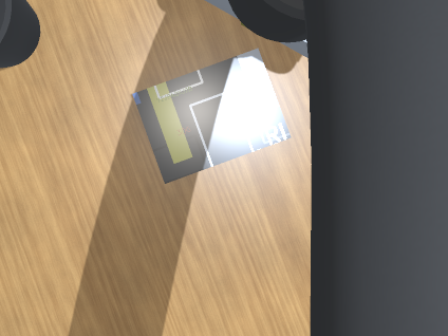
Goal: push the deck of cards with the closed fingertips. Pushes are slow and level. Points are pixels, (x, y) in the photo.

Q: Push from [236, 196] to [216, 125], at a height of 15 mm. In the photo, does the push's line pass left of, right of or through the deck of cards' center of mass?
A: Through it

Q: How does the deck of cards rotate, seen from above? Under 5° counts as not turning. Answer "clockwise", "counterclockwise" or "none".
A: none
